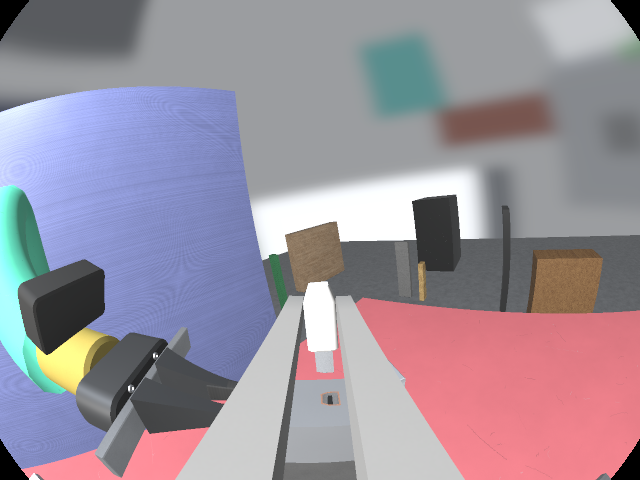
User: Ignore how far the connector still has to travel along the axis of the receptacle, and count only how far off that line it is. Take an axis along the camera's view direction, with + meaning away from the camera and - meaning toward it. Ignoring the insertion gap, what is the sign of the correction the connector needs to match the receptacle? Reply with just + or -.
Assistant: +

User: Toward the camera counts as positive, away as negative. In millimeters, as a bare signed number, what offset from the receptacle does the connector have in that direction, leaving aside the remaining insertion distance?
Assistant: 4.4

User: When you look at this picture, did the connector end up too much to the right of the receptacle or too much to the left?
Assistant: left

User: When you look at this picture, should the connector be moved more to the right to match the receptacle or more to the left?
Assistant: right

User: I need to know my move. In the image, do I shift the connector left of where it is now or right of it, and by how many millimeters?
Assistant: Right of it, 2.7 mm

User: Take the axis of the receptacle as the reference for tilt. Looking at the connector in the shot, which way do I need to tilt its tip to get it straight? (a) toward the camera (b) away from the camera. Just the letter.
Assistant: b

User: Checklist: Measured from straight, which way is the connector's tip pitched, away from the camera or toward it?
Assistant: The tip is pitched 5° toward the camera.

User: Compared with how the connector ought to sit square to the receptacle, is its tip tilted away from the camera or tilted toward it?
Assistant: Toward it

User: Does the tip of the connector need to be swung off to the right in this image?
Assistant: No.
